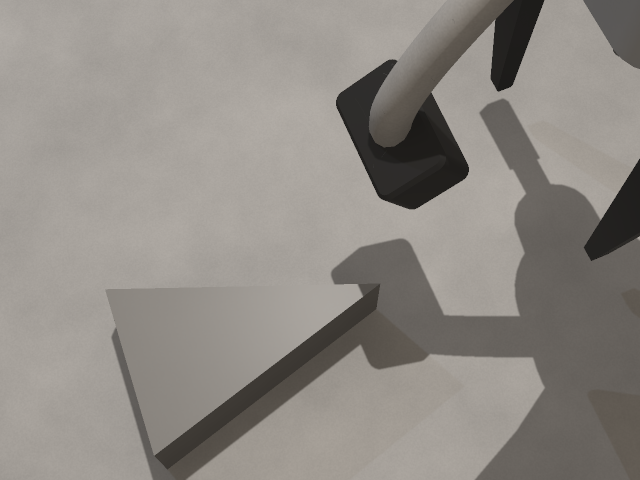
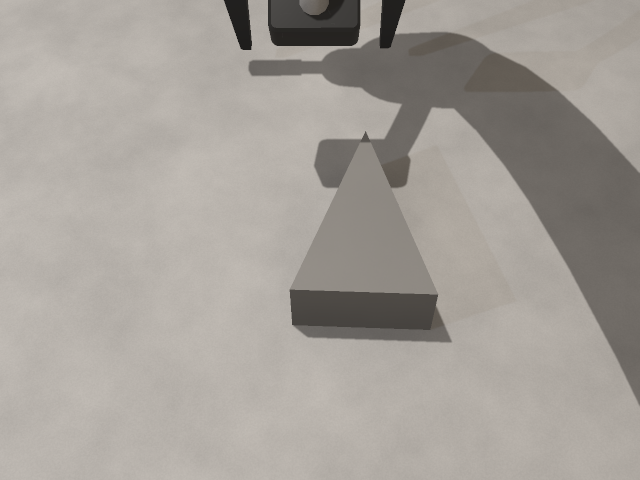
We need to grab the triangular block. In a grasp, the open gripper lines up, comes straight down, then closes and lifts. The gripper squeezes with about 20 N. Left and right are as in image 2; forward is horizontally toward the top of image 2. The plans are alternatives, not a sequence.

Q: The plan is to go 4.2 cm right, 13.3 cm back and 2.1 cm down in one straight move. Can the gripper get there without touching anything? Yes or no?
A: No

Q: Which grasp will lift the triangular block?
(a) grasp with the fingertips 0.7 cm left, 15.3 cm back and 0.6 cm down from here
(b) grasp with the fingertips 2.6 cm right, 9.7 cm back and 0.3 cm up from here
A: (b)

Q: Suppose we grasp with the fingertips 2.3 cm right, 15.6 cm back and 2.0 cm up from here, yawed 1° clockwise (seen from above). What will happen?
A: The fingers miss it, and close on air.

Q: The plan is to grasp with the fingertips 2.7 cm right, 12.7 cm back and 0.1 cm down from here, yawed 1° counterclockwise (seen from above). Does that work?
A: Yes.
